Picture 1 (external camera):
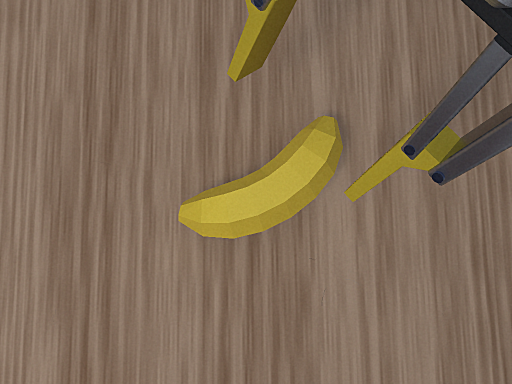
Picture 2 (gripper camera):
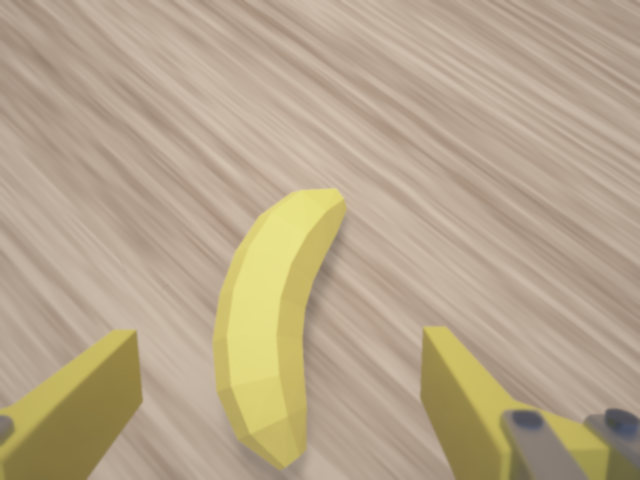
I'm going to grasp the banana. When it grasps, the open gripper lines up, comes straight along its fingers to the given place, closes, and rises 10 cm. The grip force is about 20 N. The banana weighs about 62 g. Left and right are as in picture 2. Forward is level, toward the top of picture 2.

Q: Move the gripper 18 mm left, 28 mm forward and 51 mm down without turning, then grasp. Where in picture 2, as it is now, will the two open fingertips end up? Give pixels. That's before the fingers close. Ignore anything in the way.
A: (153, 301) and (342, 300)

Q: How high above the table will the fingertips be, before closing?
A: 9 mm

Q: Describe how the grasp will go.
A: It's held firmly, and lifts cleanly.

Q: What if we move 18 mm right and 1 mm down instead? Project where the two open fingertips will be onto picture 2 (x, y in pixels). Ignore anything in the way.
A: (208, 366) and (487, 363)

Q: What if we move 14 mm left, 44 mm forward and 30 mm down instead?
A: (151, 246) and (355, 245)

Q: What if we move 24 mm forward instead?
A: (151, 279) and (414, 277)
